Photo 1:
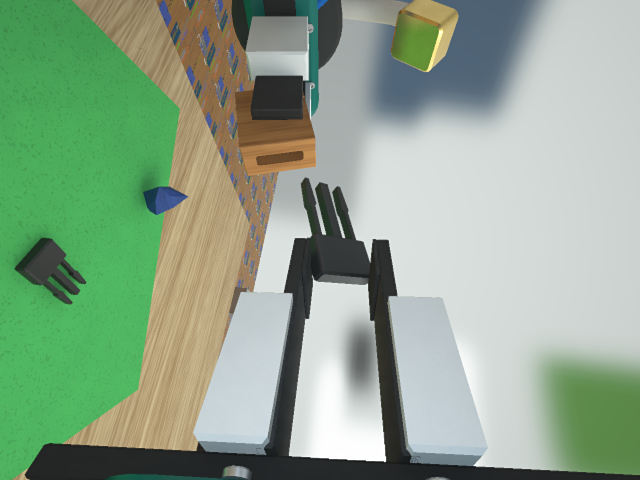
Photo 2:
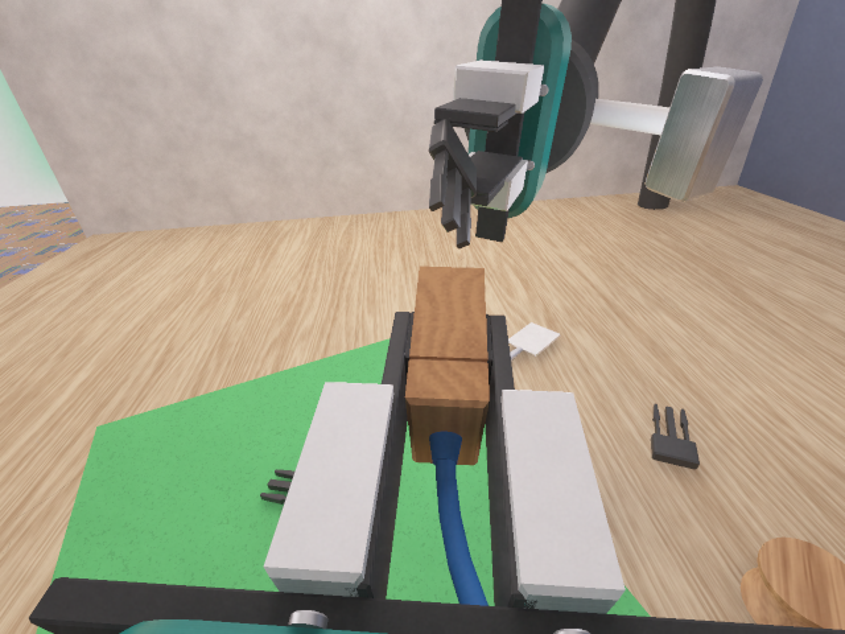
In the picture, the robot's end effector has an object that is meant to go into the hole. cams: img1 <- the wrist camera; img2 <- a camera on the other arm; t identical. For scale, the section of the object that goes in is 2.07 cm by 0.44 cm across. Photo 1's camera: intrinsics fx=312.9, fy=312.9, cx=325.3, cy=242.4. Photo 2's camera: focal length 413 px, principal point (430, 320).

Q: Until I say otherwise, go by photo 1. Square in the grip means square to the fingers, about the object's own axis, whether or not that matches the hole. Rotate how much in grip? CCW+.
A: +33.1°
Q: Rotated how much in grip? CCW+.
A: -33.1°
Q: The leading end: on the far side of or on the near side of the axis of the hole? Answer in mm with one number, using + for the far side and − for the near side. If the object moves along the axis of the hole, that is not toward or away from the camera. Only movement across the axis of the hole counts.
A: 2.2
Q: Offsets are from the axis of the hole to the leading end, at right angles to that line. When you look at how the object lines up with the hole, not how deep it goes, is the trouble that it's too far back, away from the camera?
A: Yes
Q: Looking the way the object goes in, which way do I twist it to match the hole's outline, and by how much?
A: Counterclockwise, 31.0°
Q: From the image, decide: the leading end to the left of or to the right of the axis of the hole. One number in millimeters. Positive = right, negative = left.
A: 15.7
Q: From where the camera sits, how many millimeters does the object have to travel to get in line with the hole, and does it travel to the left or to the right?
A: 15.7 mm, to the left
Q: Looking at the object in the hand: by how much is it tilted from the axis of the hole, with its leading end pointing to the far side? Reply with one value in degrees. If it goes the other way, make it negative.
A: 0.7
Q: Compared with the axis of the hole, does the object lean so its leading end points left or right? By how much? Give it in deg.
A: left, 0.6°
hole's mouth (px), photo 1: (280, 158)
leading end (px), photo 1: (320, 185)
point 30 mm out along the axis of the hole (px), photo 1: (288, 208)
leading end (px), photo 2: (450, 226)
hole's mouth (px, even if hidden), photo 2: (450, 307)
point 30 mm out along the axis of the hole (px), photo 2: (452, 244)
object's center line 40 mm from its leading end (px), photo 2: (454, 159)
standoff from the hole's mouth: 19.5 mm
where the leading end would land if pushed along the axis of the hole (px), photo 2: (448, 269)
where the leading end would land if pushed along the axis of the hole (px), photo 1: (313, 155)
